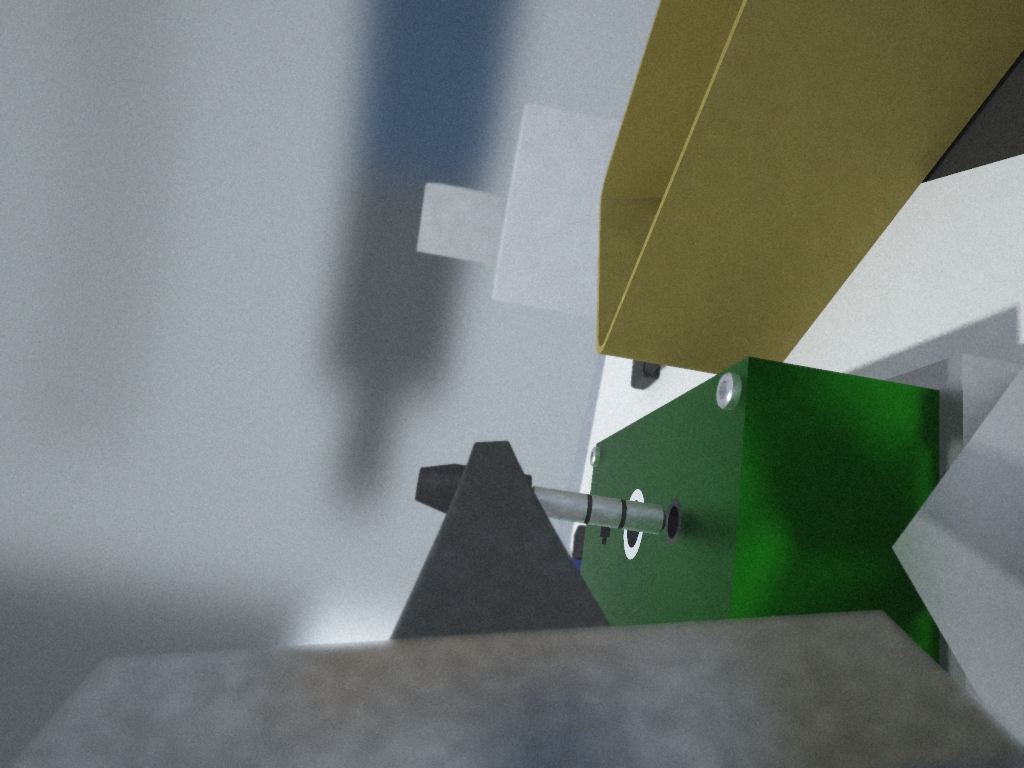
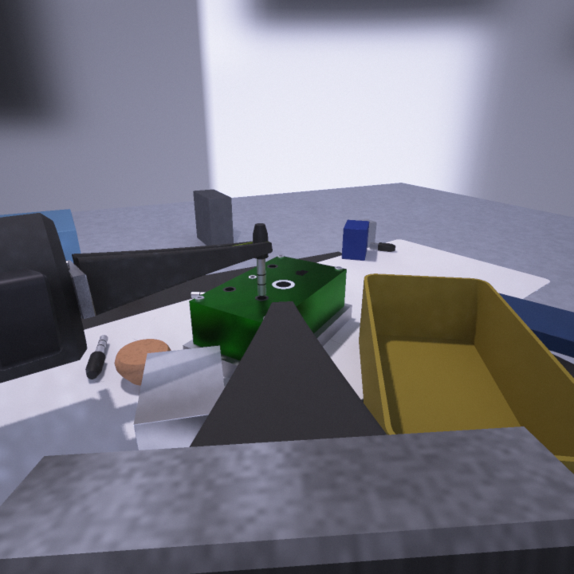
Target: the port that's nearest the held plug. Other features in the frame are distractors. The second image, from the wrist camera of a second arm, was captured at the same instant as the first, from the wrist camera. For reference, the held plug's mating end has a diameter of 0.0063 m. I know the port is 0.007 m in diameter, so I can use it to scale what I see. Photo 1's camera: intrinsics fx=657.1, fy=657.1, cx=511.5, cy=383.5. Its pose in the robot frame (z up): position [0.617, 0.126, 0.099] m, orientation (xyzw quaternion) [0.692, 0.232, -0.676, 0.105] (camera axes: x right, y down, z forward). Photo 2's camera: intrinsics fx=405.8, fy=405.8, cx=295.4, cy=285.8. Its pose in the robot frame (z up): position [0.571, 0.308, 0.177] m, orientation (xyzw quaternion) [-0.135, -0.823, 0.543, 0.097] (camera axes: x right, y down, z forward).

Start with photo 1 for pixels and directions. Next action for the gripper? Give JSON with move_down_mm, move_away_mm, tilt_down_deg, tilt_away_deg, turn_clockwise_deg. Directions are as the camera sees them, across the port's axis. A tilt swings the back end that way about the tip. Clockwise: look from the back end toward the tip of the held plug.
{"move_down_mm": 0.1, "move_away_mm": -0.1, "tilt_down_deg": -1, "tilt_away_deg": 0, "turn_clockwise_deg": 0}
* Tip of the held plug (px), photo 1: [662, 520]
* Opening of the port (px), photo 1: [673, 522]
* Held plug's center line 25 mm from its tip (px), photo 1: [550, 503]
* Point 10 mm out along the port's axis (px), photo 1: [628, 515]
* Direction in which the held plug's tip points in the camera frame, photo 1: [0.99, 0.16, 0.06]
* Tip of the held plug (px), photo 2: [261, 295]
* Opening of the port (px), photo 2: [261, 297]
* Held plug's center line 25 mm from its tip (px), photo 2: [261, 263]
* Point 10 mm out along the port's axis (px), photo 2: [261, 285]
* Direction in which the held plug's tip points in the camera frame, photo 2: [-0.01, 0.92, 0.38]
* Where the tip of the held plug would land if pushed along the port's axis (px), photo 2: [262, 297]
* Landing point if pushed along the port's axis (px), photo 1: [673, 521]
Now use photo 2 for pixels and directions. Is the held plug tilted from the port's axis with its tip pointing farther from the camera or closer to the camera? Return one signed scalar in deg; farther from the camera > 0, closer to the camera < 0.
-1
